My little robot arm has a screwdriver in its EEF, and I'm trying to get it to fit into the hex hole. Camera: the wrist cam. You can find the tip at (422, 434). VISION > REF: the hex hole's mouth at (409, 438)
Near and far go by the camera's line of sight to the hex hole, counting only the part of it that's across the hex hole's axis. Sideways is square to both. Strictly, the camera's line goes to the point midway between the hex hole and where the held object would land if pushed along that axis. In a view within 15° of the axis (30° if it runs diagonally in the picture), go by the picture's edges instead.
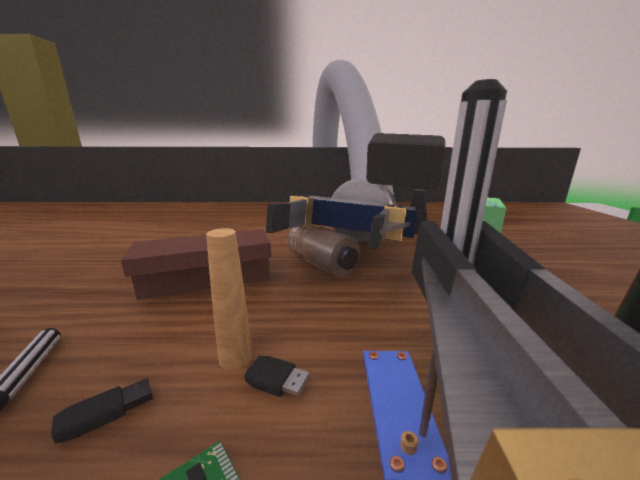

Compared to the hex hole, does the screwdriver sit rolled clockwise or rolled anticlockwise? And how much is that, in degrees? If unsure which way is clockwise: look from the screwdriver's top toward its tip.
Hard to tell from this view: probably between 22° clockwise and 10° anticlockwise. I'd look again from closer, or from another side.
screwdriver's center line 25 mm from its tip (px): (431, 386)
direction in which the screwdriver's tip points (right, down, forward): [-0.01, 0.94, 0.34]
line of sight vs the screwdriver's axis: 40°
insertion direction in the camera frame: [0.00, 0.94, 0.34]
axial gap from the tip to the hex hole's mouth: 5 mm
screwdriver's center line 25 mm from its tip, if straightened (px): (431, 386)
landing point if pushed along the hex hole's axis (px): (421, 443)
